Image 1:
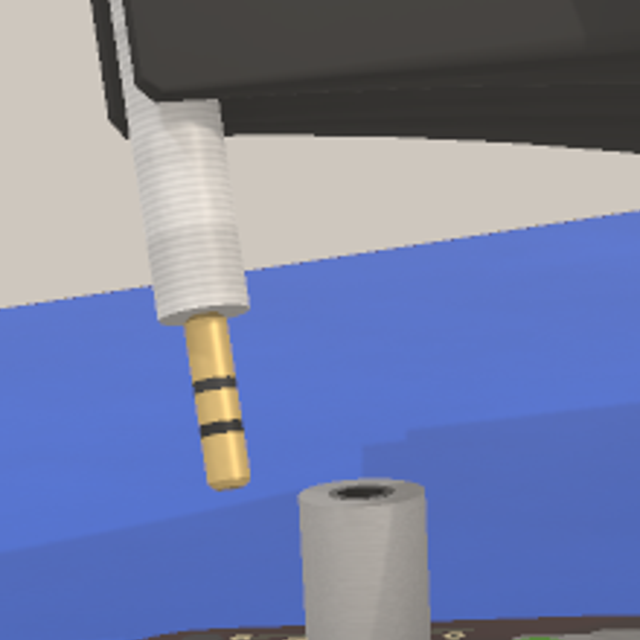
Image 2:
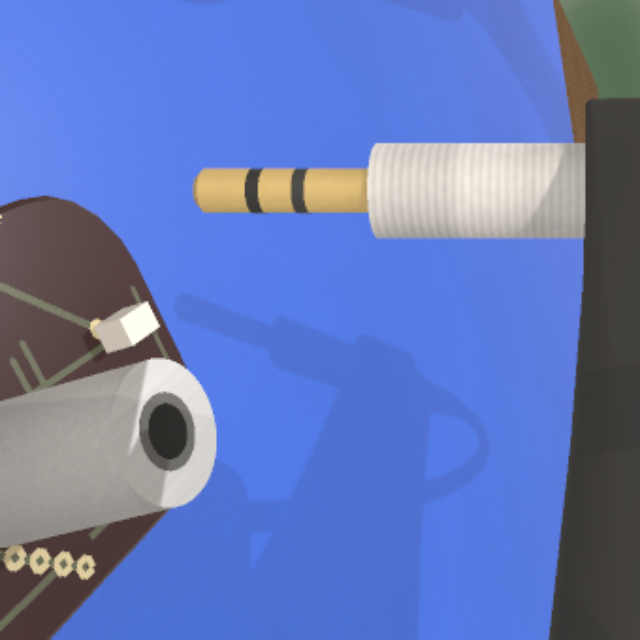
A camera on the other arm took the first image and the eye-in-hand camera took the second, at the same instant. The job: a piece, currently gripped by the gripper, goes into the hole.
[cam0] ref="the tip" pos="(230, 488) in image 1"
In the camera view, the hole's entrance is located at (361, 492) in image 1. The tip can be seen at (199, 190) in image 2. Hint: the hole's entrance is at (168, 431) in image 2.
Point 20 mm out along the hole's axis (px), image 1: (350, 256)
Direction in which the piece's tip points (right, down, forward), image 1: [0.15, 0.99, 0.00]
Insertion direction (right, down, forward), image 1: [0.05, 0.94, 0.32]
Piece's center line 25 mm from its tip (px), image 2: (518, 190)
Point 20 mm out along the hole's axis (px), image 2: (416, 366)
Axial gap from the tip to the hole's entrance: 4 mm
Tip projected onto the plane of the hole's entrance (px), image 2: (154, 205)
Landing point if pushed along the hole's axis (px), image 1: (233, 538)

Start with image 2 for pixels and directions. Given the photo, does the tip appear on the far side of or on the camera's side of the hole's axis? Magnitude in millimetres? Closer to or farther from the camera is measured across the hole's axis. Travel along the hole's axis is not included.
Far side, 6 mm

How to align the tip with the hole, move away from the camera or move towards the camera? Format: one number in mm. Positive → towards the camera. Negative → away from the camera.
6

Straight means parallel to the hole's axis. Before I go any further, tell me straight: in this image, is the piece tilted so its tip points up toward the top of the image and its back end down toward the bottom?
Yes

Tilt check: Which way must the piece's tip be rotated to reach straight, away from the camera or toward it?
The tip must be rotated 11° away from the camera.

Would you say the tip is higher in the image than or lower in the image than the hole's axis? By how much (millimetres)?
Higher, 17 mm

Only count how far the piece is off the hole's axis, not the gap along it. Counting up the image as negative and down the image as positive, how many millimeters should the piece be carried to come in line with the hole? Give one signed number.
+17 mm
